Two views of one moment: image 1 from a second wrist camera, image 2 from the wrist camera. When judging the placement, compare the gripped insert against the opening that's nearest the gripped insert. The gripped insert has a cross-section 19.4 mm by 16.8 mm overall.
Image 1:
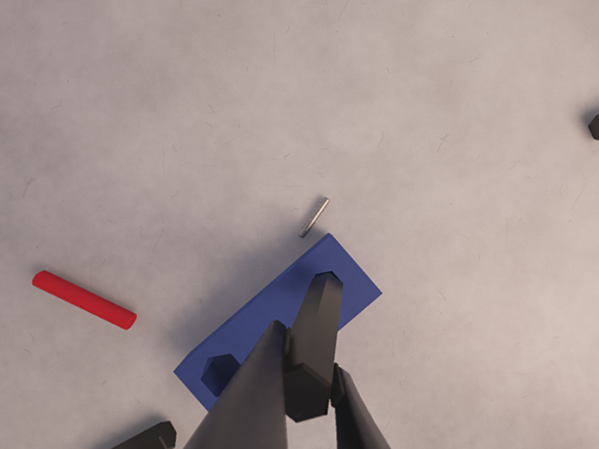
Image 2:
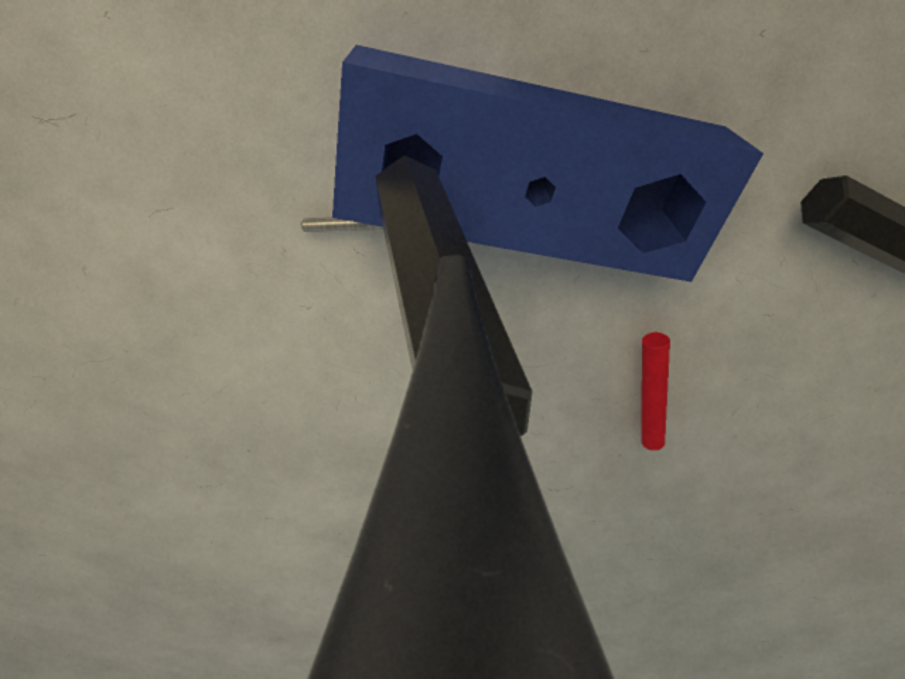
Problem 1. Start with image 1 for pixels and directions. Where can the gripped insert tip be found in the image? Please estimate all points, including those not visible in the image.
(326, 289)
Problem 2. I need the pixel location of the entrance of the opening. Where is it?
(326, 286)
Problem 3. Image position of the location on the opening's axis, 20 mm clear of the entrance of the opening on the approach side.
(328, 294)
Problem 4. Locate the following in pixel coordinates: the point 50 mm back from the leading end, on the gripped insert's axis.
(315, 331)
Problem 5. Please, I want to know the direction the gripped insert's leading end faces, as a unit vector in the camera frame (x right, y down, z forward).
[0.17, -0.14, 0.98]
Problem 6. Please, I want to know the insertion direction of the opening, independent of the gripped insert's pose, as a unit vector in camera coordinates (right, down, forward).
[0.02, -0.02, 1.00]
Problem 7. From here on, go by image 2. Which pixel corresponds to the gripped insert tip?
(406, 187)
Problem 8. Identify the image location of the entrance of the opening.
(411, 166)
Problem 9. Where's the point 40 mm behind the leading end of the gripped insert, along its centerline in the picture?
(429, 262)
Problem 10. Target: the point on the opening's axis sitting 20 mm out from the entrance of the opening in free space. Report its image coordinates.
(407, 193)
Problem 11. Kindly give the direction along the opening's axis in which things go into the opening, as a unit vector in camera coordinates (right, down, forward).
[-0.01, -0.62, 0.79]
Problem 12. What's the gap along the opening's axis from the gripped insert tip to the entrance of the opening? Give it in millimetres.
12.7 mm
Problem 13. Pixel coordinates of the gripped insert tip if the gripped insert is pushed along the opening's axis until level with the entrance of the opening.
(409, 171)
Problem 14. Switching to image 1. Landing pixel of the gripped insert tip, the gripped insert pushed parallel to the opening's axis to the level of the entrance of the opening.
(325, 284)
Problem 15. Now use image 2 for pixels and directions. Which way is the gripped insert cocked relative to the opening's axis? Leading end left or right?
left
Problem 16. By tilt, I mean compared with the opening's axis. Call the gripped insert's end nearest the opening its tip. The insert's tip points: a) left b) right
a
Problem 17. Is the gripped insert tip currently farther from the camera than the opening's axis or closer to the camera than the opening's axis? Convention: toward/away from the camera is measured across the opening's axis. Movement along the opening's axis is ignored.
farther
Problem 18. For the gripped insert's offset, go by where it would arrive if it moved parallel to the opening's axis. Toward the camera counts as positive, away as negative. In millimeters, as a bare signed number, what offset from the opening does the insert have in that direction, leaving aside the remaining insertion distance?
-1.5
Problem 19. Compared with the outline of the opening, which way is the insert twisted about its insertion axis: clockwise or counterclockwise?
It's twisted counterclockwise.
